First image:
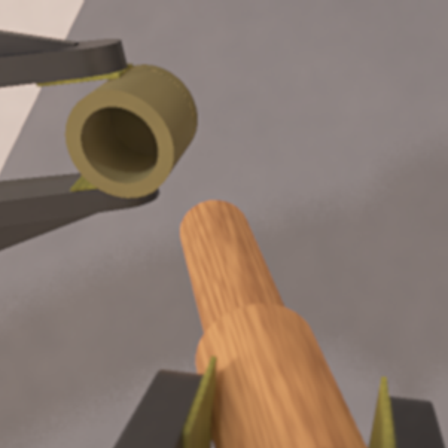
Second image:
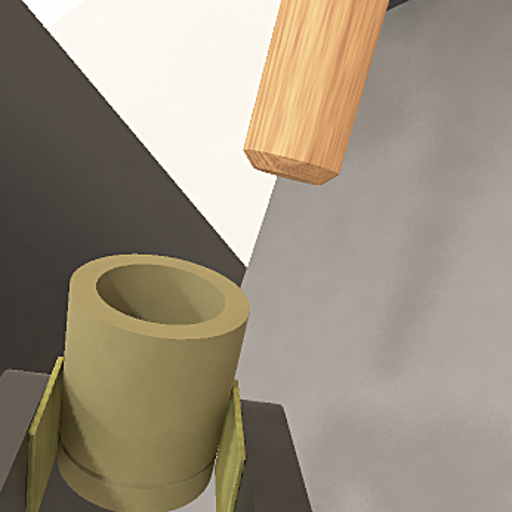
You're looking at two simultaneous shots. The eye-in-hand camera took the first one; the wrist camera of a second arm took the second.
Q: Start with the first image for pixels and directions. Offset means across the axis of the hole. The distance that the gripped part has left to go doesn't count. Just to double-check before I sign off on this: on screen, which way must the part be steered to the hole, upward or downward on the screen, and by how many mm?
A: Upward, 11.5 mm
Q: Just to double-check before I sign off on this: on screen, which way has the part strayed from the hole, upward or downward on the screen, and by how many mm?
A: Downward, 11.5 mm
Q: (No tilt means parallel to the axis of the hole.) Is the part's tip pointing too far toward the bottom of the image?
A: No
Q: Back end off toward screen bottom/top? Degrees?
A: Toward screen bottom, 3°
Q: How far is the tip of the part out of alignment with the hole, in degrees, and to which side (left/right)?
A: 18 degrees, left
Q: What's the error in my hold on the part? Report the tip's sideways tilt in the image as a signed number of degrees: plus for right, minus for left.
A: -18°
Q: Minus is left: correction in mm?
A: -17.5 mm
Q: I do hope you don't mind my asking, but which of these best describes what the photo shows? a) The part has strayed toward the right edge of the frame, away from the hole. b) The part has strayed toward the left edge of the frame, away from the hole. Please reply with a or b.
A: a
